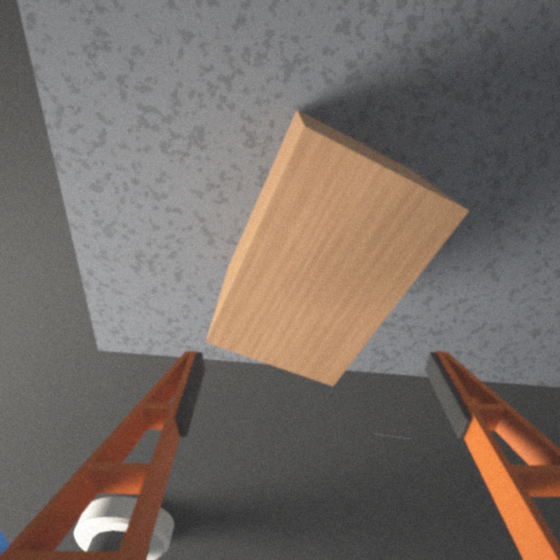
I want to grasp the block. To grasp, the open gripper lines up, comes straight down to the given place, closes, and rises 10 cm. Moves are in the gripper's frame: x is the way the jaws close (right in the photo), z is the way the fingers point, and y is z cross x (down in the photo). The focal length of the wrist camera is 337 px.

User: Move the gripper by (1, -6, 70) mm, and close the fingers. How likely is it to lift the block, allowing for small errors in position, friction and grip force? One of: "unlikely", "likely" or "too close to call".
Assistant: too close to call
